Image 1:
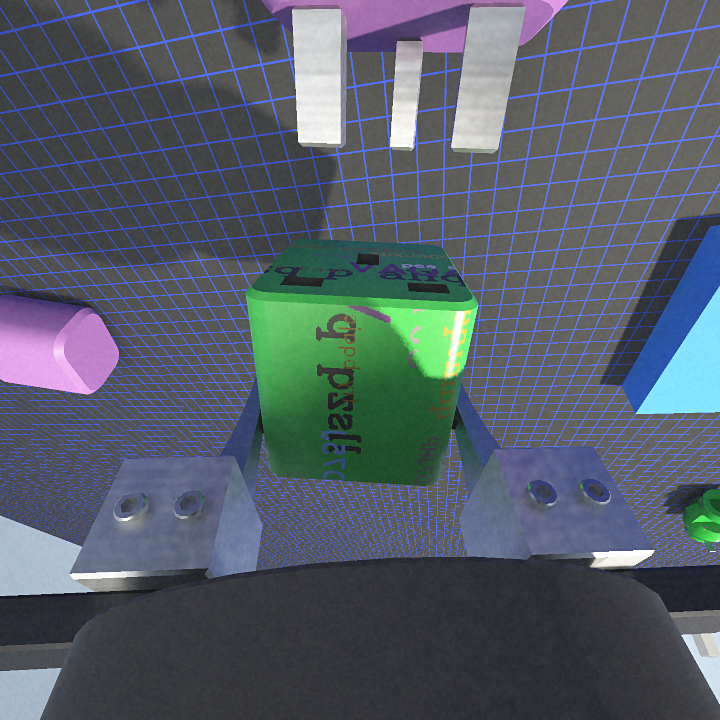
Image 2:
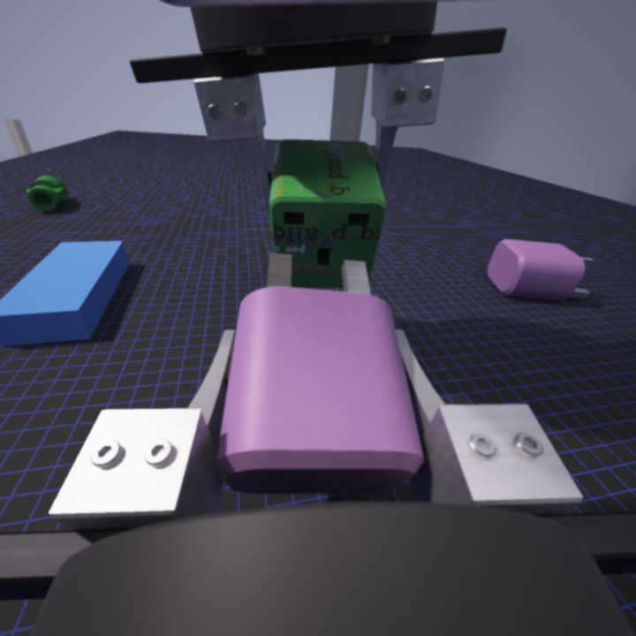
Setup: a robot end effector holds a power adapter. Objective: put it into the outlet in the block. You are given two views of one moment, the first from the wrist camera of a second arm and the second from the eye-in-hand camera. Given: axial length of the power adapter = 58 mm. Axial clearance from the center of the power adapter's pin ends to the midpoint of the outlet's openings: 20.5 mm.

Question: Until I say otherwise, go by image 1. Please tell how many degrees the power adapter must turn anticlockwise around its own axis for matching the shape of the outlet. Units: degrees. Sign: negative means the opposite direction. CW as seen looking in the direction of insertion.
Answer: +7
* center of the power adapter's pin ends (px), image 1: (399, 150)
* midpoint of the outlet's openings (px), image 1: (367, 269)
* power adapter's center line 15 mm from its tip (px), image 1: (408, 33)
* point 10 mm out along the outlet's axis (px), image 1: (369, 215)
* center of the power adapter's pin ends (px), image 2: (312, 283)
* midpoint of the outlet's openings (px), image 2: (324, 241)
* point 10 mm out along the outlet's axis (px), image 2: (325, 260)
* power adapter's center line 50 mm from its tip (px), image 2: (317, 443)
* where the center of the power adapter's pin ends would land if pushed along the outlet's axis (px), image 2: (311, 241)
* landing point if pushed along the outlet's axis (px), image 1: (390, 269)
